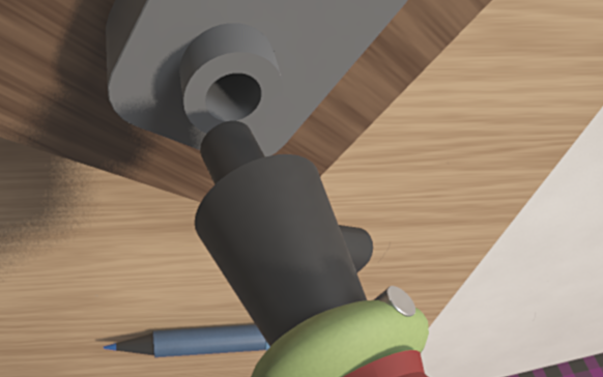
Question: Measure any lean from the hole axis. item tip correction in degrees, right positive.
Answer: 12
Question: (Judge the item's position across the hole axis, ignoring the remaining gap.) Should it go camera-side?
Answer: Yes.
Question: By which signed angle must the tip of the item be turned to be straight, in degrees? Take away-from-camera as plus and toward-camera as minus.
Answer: +6°
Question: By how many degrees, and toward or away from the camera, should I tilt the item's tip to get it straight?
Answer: 6 degrees, away from the camera.
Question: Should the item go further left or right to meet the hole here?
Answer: right
